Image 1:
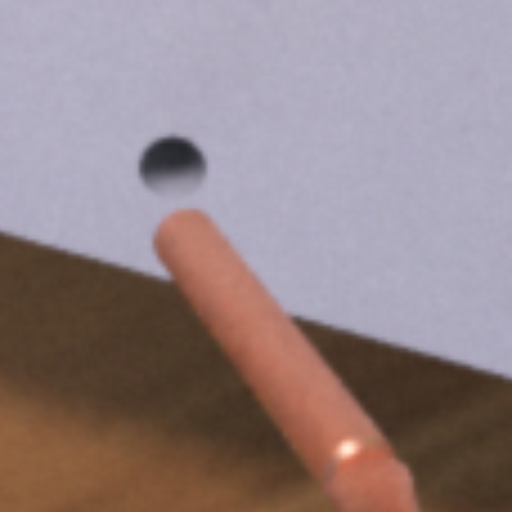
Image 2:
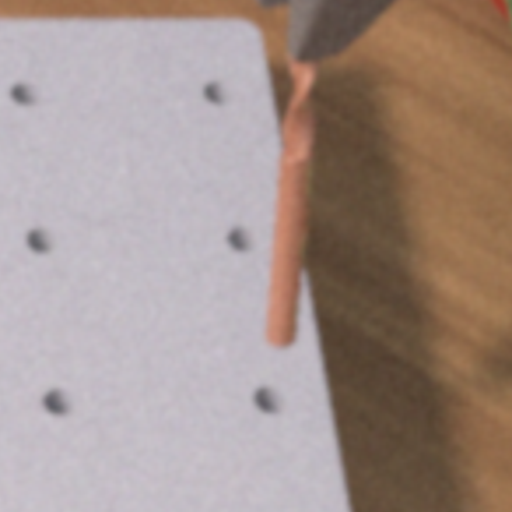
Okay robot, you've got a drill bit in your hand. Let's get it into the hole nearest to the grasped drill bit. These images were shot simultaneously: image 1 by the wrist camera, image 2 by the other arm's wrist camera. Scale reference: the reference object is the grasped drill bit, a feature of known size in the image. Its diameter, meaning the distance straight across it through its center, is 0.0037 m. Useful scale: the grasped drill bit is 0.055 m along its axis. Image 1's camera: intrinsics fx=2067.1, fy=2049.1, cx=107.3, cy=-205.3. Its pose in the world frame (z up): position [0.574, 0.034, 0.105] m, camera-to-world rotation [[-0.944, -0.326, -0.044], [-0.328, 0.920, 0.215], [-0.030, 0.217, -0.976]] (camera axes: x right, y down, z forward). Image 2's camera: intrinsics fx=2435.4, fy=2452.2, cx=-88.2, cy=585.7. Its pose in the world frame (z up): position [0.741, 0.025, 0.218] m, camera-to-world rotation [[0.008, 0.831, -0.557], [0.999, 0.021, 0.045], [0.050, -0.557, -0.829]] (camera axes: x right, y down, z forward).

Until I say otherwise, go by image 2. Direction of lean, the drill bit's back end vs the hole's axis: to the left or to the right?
Left
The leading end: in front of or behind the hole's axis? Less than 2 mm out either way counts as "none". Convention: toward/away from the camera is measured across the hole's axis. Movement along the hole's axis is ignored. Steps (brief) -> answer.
Image 2: leading end at [280, 340], hole at [270, 399]
Image 1: leading end at [182, 235], hole at [172, 167]
Let g be the gap along the axis, d the offset away from image 2's camera, and s the offset to the right in image 2
s ≈ -0.6 mm
In image 2 it looks 7.0 mm out along the axis: 0.64 g + 0.77 d = 7.0
In image 1 it looks 0.5 mm across the axis (right is positive): 0.8 d - 0.6 s = 0.5
Solving: g = 10.7 mm, d = 0.2 mm
Answer: none
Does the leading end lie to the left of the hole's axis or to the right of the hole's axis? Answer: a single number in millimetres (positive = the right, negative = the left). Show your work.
Leading end at [280, 340], hole at [270, 399]
Gap along the axis ≈ 10.7 mm
Pushed straight in, it lands at [265, 397]
Its miss has a component of 5.3 px to the left
Scale that way ≈ 8.22 px/mm
Offset = 5.3 / 8.22 = 0.6 mm
Answer: -0.6
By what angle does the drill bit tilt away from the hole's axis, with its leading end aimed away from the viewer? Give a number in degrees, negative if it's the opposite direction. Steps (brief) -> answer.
If it were straight, the drill bit would be seen about 41° from end-on
It's seen about 59° from end-on
Its back end leans 59 - 41 = 18° away from the viewer, so its leading end points toward the viewer
Answer: -18
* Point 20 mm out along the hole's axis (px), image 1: [173, 317]
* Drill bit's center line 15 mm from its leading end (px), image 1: [283, 369]
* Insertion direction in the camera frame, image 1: [0.03, -0.22, 0.98]
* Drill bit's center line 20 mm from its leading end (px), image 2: [293, 189]
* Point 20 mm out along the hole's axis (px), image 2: [299, 291]
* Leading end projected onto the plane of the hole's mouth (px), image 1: [181, 161]
